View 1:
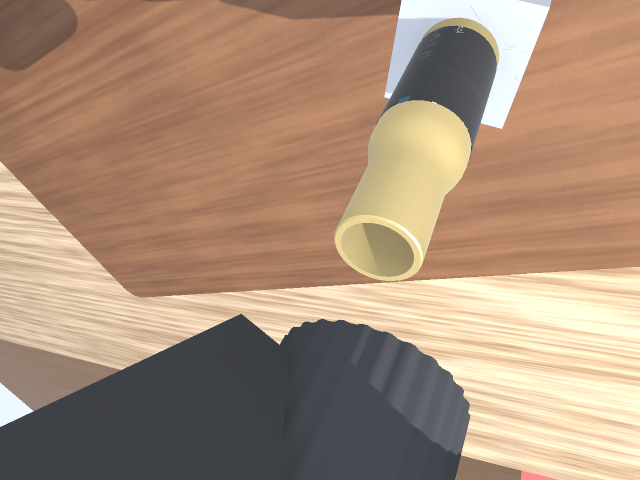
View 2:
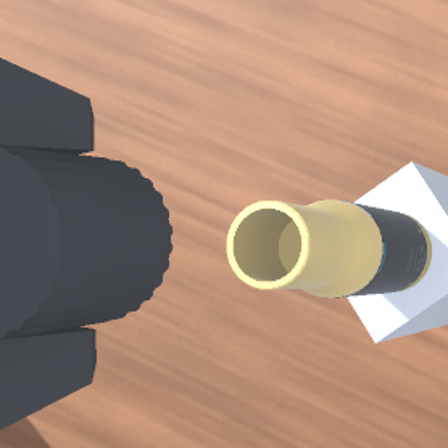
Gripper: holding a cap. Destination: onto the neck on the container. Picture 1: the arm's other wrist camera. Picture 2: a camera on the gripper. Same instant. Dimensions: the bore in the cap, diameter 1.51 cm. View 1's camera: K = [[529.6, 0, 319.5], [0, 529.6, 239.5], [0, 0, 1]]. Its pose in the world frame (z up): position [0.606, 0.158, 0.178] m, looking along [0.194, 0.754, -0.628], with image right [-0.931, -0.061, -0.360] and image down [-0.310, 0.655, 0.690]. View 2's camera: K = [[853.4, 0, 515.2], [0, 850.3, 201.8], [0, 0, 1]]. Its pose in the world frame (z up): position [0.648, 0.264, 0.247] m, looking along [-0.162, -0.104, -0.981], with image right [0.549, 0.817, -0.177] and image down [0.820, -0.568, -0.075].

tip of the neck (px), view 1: (376, 250)
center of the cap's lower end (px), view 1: (370, 385)
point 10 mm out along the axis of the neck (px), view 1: (355, 303)
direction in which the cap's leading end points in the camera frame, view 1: [0.39, -0.66, 0.64]
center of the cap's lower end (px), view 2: (97, 239)
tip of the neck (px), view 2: (267, 245)
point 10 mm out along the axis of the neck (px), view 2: (233, 243)
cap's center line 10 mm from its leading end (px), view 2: (38, 241)
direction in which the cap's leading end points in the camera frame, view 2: [0.18, 0.03, 0.98]
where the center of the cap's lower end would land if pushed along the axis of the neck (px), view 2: (205, 244)
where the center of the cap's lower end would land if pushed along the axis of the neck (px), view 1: (426, 224)
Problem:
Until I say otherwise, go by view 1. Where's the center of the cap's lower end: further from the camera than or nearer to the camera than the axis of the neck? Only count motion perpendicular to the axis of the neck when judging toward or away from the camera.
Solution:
nearer
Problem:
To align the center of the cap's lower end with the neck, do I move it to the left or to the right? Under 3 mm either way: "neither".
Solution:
left
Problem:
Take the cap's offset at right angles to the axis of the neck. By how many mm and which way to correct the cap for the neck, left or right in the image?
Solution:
5.0 mm left
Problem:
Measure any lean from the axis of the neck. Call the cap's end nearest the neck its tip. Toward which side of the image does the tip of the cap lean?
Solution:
Right
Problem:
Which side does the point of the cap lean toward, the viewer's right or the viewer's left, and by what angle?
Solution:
The viewer's right, 2.3°
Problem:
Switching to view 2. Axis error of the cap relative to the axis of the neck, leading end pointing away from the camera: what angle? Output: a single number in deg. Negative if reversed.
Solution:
0.0
